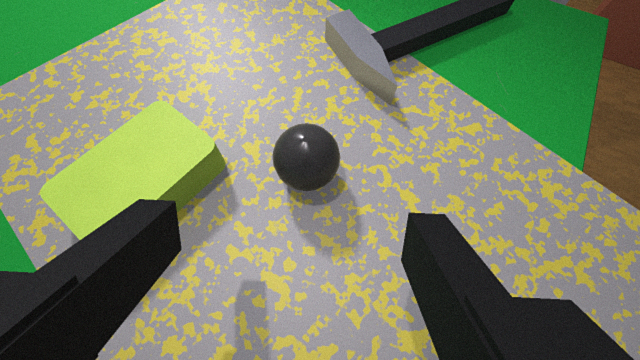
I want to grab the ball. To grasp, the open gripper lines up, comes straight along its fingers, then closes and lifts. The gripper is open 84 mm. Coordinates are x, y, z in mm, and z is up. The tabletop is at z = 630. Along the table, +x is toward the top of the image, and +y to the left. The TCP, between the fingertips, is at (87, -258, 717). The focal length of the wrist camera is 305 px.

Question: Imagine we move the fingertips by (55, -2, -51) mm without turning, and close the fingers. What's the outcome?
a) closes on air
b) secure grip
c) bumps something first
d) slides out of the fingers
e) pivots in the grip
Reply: d

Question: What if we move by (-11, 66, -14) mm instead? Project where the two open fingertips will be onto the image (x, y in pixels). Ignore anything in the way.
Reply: (22, 260) and (233, 270)

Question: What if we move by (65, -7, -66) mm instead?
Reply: (248, 158) and (375, 164)

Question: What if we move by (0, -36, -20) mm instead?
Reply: (281, 238) and (473, 247)
